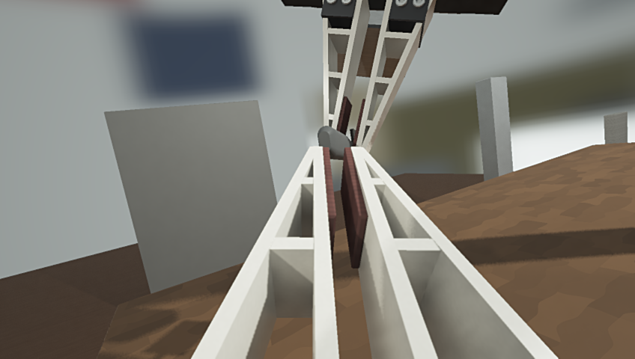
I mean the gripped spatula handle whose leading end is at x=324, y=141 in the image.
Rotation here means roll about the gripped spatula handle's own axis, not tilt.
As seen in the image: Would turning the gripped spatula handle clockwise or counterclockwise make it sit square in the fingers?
clockwise
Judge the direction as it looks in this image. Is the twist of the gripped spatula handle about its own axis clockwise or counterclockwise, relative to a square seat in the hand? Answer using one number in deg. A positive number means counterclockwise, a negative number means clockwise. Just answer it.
+20
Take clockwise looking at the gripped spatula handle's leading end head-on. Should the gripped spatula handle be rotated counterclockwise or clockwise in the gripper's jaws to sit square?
clockwise
